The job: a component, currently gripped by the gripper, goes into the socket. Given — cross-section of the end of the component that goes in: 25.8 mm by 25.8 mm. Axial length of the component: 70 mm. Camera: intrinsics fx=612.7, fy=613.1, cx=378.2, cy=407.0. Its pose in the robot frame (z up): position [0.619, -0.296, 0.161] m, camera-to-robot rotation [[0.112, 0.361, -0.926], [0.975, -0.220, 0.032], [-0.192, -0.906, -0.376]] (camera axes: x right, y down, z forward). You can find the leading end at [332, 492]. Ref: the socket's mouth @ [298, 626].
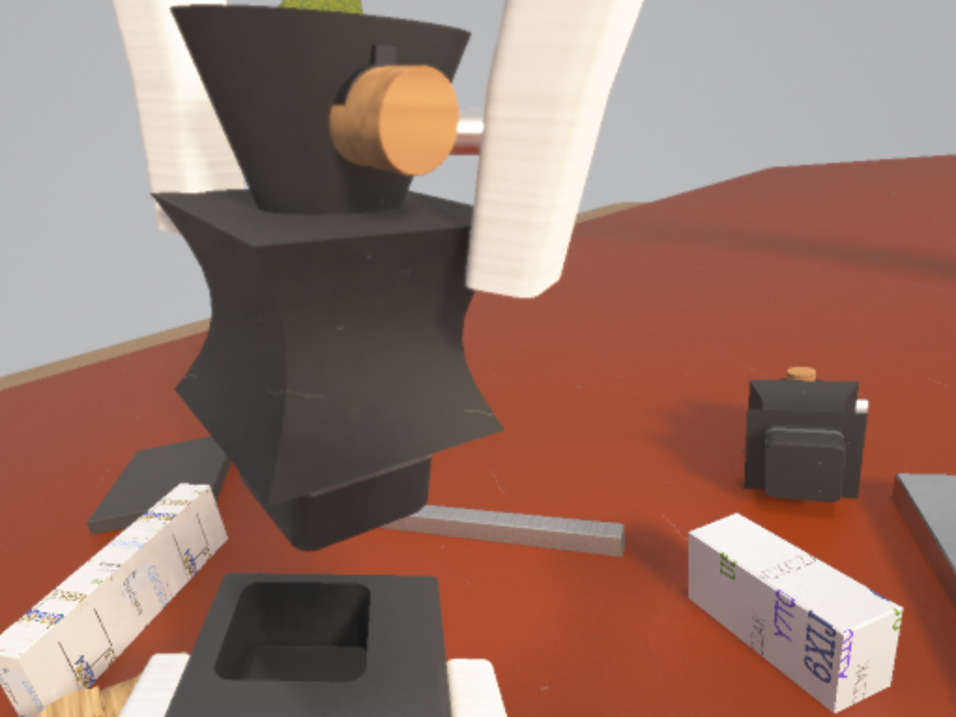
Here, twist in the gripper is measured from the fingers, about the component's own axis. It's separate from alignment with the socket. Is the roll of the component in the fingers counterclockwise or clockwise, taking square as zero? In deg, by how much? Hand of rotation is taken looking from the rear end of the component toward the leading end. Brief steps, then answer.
Across its leading end, its midline runs from [267, 514] to [389, 473]
Square in the fingers, that would run from [288, 529] to [368, 462]
So it's rolled about 26° clockwise
=> 26° clockwise
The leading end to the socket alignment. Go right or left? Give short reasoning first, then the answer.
Leading end at [332, 492], socket at [298, 626]
Gap along the axis ≈ 26.8 mm
Pushed straight in, it lands at [336, 616]
Its miss has a component of 38.1 px right
Scale that way ≈ 5.31 px/mm
Offset = 38.1 / 5.31 = 7.2 mm
=> Left
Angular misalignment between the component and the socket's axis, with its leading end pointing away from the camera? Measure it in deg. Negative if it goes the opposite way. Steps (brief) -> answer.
If it were straight, the component would be seen about 61° from end-on
It's seen about 55° from end-on
Its rear end leans 61 - 55 = 6° towards the camera, so its leading end points away from the camera
=> 6
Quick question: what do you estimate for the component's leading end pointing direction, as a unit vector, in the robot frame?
[-0.10, -0.22, -0.97]
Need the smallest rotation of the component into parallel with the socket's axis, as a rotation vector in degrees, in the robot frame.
[2, -6, 1]
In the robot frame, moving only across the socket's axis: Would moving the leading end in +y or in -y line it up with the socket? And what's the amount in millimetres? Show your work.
Move right ≈ -7.2 mm, along [-0.01, 0.98, -0.19]
Move away from the camera ≈ -2.0 mm, along [-1.00, -0.01, 0.00]
y: -7.2 × 0.98 + -2.0 × -0.01 = -7.0 mm
=> 7.0 mm -y
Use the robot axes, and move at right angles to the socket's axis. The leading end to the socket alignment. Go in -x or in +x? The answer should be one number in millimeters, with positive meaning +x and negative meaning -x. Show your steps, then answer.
Move right ≈ -7.2 mm, along [-0.01, 0.98, -0.19]
Move away from the camera ≈ -2.0 mm, along [-1.00, -0.01, 0.00]
x: -7.2 × -0.01 + -2.0 × -1.0 = 2.1 mm
=> 2.1
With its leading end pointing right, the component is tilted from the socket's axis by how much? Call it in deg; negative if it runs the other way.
-2
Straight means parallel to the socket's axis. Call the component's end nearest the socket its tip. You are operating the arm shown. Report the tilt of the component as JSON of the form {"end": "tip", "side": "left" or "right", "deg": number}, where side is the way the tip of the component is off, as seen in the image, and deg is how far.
{"end": "tip", "side": "left", "deg": 2}
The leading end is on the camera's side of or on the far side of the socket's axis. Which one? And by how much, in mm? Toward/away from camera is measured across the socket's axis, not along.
2.0 mm to the far side
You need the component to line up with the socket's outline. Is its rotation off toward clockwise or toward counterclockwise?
It's off toward counterclockwise.
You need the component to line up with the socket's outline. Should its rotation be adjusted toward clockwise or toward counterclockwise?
It should be adjusted toward clockwise.
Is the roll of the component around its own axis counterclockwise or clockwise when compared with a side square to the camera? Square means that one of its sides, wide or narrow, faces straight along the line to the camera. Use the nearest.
Counterclockwise
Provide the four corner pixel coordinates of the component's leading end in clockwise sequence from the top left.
[239, 478], [355, 444], [429, 508], [300, 556]
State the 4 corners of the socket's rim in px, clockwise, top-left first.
[245, 581], [371, 583], [365, 682], [209, 679]
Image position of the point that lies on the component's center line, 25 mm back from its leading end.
[332, 361]
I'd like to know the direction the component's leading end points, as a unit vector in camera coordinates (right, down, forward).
[-0.04, 0.89, 0.45]
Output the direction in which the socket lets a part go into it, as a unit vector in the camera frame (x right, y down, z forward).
[0.00, 0.93, 0.36]
